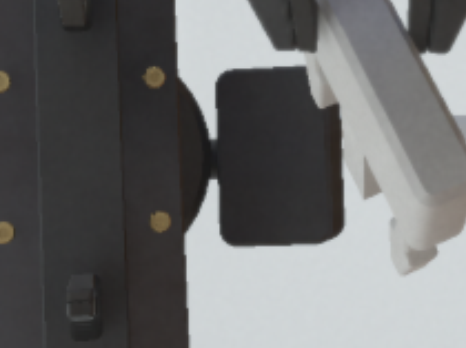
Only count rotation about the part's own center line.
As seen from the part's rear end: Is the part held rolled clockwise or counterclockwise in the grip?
Counterclockwise

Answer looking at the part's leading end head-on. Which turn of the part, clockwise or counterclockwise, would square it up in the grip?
Counterclockwise
